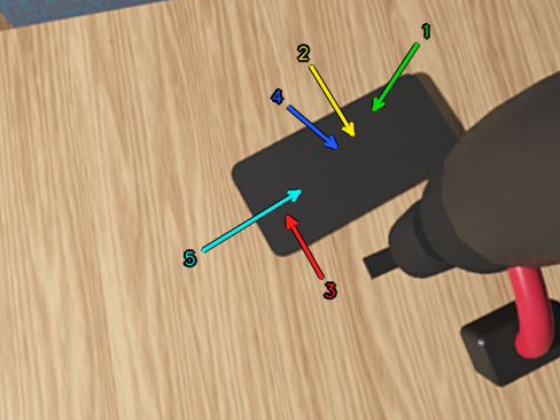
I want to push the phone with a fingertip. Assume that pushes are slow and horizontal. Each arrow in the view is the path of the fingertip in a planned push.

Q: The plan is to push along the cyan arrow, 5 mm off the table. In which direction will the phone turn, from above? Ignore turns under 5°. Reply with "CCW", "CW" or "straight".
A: straight
